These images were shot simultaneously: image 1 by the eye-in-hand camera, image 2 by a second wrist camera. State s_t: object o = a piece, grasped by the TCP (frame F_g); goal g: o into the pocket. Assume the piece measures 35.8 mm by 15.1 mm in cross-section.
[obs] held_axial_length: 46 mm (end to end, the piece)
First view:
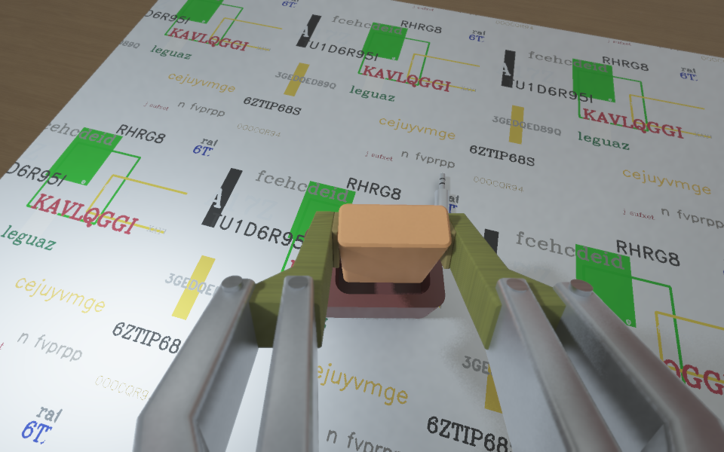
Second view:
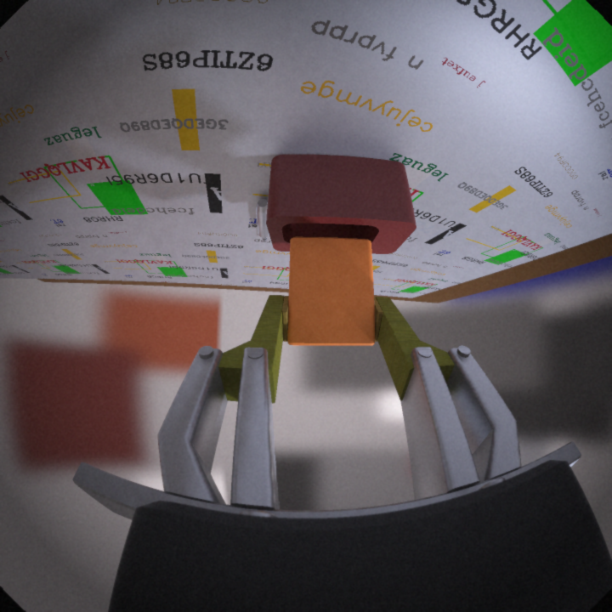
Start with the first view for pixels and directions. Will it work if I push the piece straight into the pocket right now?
Yes. It's lined up and straight, so slide it straight in.

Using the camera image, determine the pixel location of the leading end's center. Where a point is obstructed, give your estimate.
(383, 266)

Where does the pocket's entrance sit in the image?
(382, 269)

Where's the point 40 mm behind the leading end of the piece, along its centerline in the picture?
(392, 231)

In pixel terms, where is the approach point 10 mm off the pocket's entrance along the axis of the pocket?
(384, 263)

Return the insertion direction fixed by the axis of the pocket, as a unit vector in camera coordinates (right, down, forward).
[-0.01, 0.41, 0.91]

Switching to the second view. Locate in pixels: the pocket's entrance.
(330, 235)

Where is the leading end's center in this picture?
(330, 243)

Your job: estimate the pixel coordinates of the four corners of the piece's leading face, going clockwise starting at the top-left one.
(292, 236), (369, 239), (363, 250), (293, 248)

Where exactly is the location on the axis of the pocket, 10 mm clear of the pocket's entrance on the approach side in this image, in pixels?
(330, 255)

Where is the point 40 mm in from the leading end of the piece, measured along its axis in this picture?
(330, 331)

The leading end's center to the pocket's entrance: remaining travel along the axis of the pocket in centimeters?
0.42 cm

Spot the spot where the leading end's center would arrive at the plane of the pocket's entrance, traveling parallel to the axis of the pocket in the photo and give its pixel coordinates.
(329, 235)

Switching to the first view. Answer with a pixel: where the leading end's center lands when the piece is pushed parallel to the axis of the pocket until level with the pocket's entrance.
(382, 269)
